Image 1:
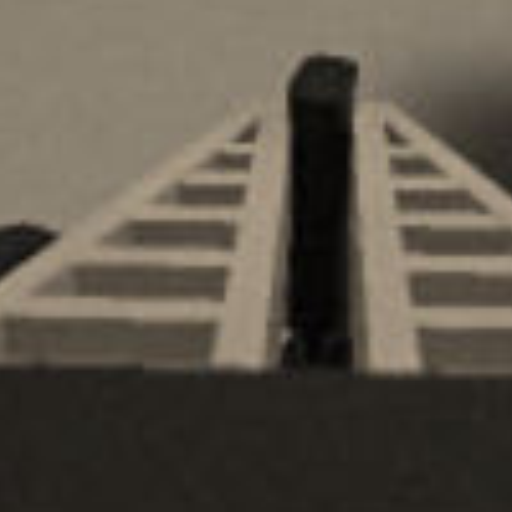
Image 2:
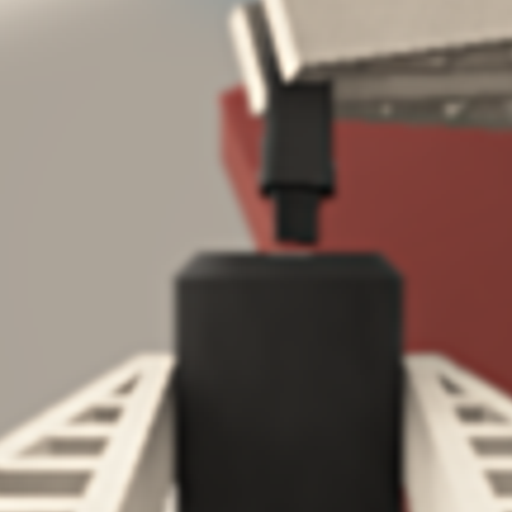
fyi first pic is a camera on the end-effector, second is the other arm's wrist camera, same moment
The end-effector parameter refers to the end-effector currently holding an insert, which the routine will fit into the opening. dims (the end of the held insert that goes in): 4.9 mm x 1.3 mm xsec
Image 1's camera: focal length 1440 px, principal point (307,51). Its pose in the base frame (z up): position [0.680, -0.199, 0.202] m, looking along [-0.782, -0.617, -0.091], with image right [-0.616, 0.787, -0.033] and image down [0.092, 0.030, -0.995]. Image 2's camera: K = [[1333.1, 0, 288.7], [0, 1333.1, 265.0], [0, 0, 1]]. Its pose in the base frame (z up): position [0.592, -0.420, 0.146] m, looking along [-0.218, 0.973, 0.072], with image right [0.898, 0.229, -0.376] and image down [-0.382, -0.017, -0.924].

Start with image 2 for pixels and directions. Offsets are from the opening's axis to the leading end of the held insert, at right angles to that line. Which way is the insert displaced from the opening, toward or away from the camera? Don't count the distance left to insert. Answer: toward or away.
toward
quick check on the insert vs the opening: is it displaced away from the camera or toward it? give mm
toward the camera, 2 mm
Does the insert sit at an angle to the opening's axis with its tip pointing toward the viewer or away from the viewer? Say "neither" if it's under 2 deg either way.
Toward
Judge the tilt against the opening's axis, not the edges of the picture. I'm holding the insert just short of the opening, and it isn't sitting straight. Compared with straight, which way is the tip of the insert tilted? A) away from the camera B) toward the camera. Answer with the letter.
B
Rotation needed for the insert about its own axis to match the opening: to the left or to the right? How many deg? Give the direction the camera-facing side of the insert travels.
Unclear from this view: probably between 11 deg left and 17 deg right. A closer look or another angle would help.
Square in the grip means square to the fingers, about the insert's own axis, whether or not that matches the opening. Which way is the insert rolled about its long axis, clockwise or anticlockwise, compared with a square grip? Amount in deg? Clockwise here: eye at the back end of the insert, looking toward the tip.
Hard to tell from this view: probably between 37 deg clockwise and 8 deg clockwise. A closer look or another angle would help.
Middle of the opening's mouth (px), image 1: (329,362)
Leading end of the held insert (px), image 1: (316,348)
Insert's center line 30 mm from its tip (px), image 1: (322,107)
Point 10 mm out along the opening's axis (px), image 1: (303,282)
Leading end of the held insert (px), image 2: (296,243)
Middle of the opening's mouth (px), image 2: (306,251)
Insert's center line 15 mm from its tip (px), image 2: (298,105)
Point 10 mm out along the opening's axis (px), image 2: (306,153)
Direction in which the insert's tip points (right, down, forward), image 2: [-0.02, 0.96, -0.29]
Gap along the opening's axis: 1 mm
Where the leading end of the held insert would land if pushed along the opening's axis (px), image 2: (296,252)
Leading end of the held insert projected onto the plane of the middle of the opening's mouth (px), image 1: (318,355)
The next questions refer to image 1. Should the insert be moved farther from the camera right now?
No
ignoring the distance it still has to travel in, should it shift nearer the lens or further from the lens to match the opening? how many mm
nearer the lens, 2 mm
